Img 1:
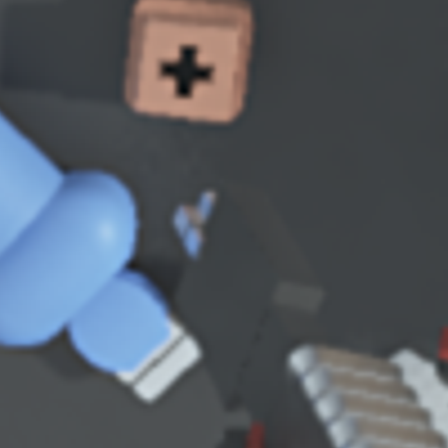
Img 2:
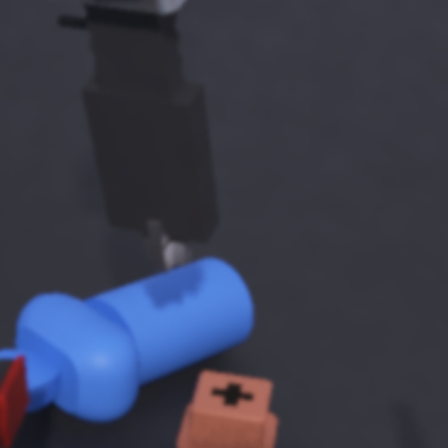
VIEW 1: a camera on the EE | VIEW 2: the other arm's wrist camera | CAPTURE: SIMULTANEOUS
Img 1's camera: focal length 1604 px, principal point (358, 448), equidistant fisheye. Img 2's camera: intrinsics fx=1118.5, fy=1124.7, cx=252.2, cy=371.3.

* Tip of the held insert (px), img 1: (202, 217)
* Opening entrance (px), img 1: (186, 71)
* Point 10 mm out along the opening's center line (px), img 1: (183, 86)
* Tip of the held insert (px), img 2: (170, 259)
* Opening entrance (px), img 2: (232, 394)
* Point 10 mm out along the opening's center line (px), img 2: (237, 348)
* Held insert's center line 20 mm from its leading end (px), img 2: (154, 163)
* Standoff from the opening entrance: 28.5 mm
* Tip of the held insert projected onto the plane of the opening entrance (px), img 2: (159, 397)
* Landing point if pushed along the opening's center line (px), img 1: (207, 160)
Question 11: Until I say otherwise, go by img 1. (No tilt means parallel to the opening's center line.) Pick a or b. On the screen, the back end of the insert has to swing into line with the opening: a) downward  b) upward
b
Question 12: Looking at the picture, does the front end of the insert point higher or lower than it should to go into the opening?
higher
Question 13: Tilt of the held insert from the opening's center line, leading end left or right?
Left
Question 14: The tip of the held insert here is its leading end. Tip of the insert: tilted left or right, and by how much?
Left by 15°
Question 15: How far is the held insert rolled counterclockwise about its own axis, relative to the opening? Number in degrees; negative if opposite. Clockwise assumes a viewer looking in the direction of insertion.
-13
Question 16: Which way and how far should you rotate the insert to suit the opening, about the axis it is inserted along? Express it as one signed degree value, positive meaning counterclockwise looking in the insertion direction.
+13°
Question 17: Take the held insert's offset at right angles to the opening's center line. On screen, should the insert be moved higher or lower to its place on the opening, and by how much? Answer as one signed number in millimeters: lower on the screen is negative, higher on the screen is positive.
+13.6 mm
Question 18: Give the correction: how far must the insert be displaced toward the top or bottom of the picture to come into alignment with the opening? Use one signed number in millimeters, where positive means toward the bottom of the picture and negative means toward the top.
-13.6 mm
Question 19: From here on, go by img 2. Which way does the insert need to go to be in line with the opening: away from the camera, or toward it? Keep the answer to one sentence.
It needs to go away from the camera.
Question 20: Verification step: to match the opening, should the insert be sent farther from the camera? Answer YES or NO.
YES
